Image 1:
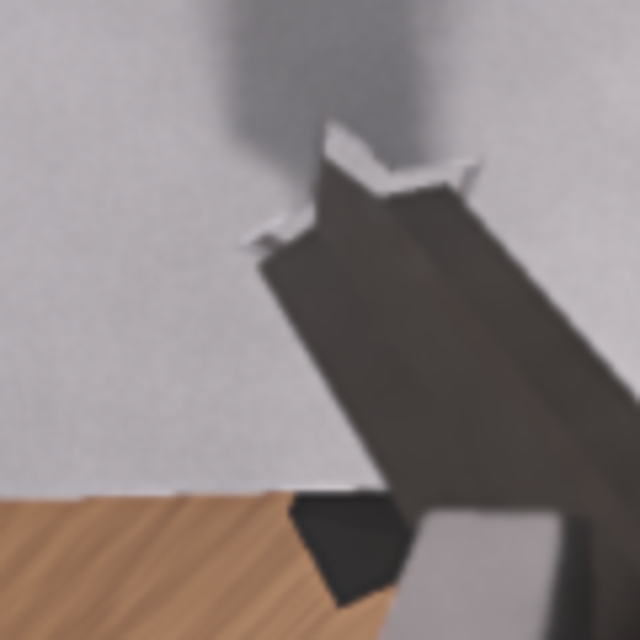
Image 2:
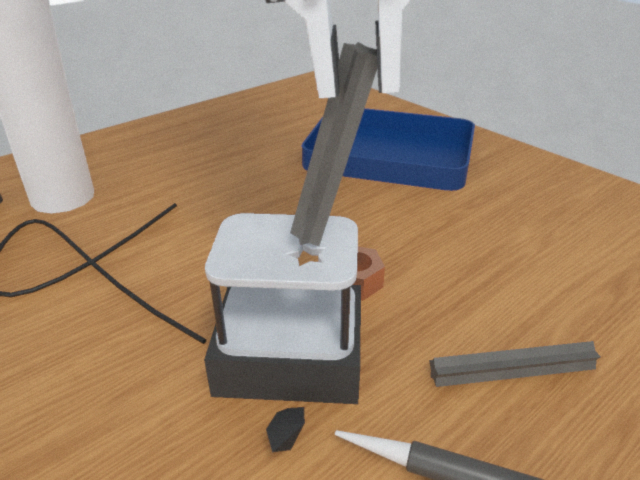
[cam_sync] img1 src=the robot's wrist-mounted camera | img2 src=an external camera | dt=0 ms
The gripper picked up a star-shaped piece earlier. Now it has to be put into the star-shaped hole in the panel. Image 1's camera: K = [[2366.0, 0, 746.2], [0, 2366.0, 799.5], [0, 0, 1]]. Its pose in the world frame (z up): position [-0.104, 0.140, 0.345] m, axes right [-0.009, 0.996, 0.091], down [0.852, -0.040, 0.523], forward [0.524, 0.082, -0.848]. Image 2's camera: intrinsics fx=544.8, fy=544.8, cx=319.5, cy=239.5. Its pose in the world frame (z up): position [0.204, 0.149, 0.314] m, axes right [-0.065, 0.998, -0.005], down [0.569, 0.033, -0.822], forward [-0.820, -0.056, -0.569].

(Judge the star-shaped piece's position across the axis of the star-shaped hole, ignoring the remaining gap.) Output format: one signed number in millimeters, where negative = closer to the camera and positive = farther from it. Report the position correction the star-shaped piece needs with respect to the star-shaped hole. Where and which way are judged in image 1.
2
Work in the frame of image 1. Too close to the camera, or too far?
Too close.
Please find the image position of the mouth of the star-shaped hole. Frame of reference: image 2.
x=307, y=254
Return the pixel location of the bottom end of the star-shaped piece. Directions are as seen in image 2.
x=306, y=237
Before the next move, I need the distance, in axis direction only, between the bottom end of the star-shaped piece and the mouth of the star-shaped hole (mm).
10 mm
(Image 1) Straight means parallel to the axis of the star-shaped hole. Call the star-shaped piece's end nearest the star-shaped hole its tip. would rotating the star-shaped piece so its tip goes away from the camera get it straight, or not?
no
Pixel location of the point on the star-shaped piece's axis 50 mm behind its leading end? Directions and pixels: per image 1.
x=525, y=476
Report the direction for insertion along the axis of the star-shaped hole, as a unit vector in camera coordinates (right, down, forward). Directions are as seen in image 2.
[0.00, 0.82, 0.57]
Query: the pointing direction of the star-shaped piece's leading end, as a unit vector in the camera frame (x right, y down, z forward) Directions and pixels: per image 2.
[-0.26, 0.79, 0.56]
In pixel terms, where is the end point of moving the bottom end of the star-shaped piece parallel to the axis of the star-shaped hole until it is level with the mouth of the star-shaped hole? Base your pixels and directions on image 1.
x=369, y=218
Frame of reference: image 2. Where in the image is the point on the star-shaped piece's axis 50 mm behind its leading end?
x=331, y=156
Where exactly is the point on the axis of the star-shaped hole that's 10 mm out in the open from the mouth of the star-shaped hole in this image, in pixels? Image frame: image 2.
x=306, y=239
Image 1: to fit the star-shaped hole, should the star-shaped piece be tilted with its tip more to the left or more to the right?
right
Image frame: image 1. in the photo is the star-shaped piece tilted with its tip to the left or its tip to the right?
left
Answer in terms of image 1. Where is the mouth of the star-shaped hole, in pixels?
x=375, y=241
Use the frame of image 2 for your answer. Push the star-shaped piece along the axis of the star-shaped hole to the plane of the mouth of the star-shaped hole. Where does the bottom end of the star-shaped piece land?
x=306, y=251
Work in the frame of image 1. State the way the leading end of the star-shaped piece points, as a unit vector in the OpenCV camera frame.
[-0.35, -0.49, 0.80]
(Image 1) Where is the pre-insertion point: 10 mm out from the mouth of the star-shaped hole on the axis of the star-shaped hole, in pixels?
x=370, y=279
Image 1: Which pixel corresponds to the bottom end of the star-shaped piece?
x=364, y=253
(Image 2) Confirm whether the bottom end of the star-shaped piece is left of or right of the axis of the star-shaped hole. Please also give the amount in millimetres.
0 mm
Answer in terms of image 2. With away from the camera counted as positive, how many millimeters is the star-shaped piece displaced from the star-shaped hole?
2 mm
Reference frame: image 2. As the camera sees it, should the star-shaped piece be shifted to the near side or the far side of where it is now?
the near side
